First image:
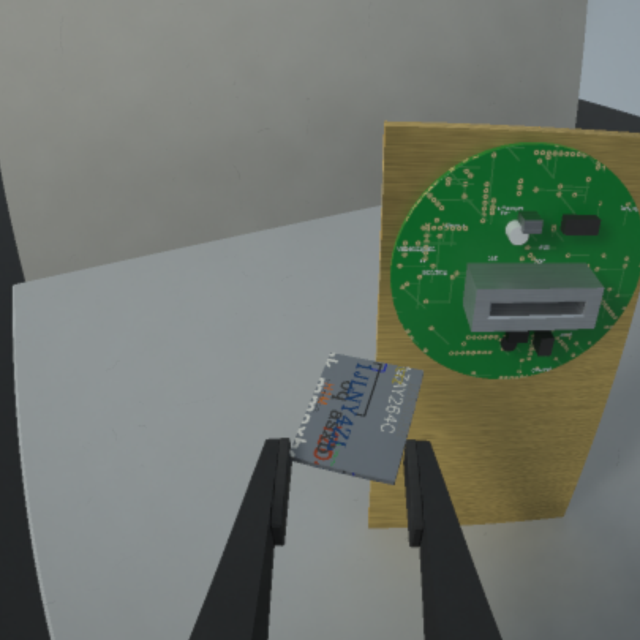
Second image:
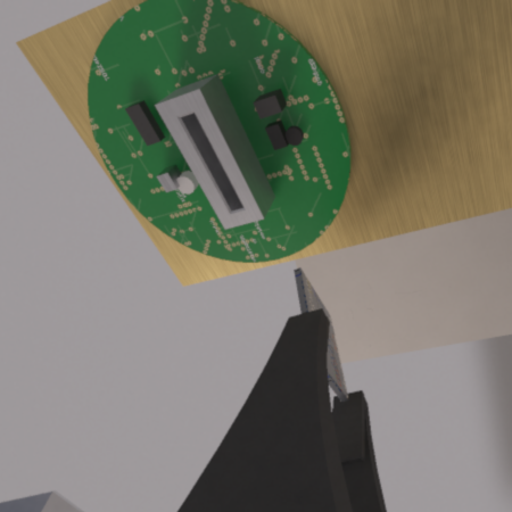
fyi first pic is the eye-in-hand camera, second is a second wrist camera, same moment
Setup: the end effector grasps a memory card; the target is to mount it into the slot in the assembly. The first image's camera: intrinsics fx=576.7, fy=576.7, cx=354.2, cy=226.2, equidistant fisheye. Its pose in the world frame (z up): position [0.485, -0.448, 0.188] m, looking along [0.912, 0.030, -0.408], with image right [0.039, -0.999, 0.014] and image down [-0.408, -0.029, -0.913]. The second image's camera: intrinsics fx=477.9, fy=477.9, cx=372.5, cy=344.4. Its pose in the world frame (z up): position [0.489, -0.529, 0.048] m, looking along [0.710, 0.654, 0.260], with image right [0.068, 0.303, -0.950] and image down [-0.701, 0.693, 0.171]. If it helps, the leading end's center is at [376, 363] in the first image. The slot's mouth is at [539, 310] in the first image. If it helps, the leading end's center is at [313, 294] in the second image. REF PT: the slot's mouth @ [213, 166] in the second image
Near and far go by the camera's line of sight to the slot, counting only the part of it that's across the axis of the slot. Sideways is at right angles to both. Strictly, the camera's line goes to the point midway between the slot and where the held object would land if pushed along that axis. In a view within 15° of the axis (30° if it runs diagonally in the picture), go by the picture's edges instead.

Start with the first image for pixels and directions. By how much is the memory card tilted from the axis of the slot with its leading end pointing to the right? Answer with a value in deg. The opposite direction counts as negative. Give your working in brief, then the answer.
Leading end at [376, 363]
30 mm back along its center line: [343, 464]
If it were straight, that would be at [381, 449]
The difference has a component of 44.5 px to the left
At about 4.58 px/mm, that's 44.5 / 4.58 = 9.7 mm
Its rear end leans asin(9.7 / 30) = 19° that way, so its leading end points to the right
So: +19
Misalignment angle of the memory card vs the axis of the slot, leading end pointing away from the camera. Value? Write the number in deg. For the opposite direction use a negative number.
-8
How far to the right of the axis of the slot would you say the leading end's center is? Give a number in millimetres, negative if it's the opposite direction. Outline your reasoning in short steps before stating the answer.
Leading end at [376, 363], slot at [539, 310]
Gap along the axis ≈ 5.3 mm
Pushed straight in, it lands at [376, 351]
Its miss has a component of 169.3 px to the left
Scale that way ≈ 3.91 px/mm
Offset = 169.3 / 3.91 = 43.3 mm
So: -43.3
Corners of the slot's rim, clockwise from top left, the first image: [491, 304], [586, 302], [583, 315], [489, 317]
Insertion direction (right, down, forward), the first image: [0.00, -0.41, 0.91]
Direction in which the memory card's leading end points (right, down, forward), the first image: [0.27, -0.58, 0.77]
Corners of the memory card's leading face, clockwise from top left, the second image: [293, 269], [300, 266], [330, 315], [324, 317]
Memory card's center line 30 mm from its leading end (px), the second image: [329, 376]
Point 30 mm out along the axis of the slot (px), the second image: [168, 221]
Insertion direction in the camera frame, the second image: [0.08, -0.67, 0.74]
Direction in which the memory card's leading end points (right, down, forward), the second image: [-0.21, -0.79, 0.58]
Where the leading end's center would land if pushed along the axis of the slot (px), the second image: [316, 283]
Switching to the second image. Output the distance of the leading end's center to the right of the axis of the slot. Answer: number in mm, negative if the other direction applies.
+39.0
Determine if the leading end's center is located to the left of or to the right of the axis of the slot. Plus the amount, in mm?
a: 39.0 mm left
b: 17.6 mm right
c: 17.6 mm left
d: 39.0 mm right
d
